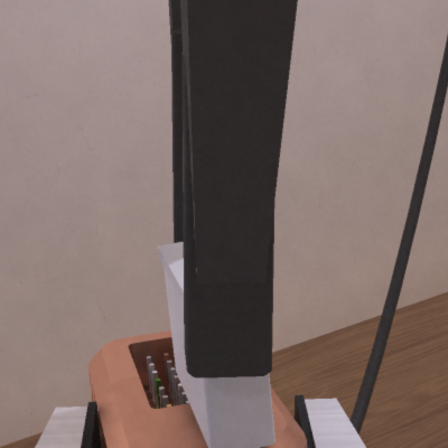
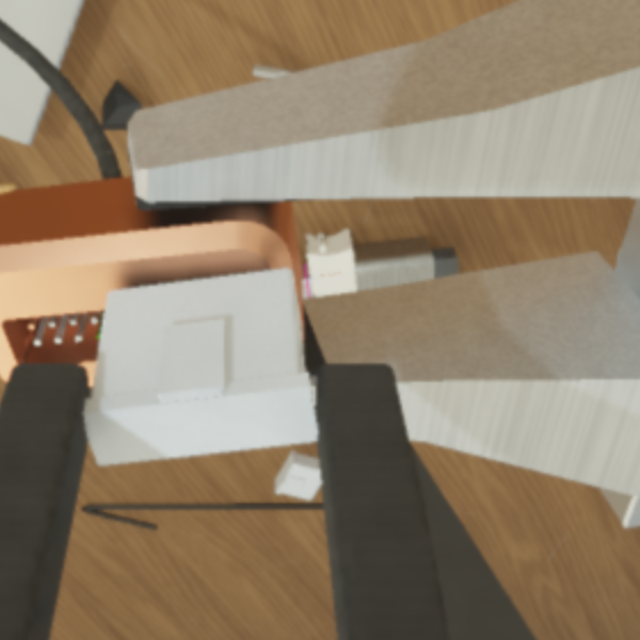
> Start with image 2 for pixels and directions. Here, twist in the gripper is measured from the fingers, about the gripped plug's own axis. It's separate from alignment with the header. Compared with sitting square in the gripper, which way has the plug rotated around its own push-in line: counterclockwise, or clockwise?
It has rotated counterclockwise, by 9 degrees.
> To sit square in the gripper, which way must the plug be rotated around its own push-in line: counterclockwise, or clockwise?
It must be rotated clockwise, by 9 degrees.
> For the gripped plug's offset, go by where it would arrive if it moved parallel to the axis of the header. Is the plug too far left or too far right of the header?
right
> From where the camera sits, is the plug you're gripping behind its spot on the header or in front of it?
In front
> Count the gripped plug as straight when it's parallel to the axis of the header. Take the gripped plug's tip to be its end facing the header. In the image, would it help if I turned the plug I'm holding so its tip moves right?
Yes
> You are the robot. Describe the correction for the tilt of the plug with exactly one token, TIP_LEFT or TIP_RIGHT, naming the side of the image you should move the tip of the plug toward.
TIP_RIGHT
